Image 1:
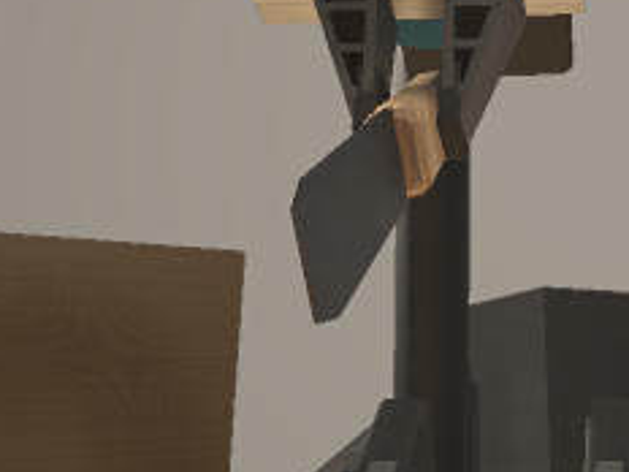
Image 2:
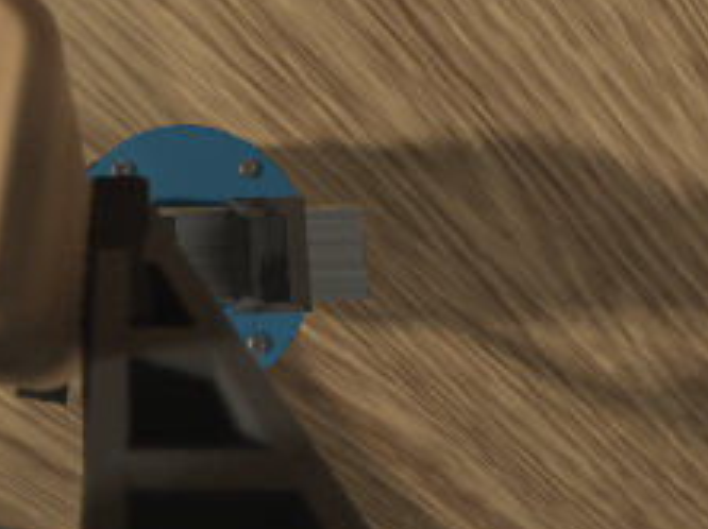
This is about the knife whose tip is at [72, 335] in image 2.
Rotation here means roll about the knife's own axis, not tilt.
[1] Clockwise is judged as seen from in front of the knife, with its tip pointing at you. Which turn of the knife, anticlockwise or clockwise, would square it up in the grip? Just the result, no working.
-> clockwise
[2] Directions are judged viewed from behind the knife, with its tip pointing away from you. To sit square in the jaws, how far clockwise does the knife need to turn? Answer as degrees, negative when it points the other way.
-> -6
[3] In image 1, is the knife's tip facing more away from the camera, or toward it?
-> toward
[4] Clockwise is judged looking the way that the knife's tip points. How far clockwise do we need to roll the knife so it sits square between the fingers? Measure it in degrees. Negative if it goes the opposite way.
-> -6
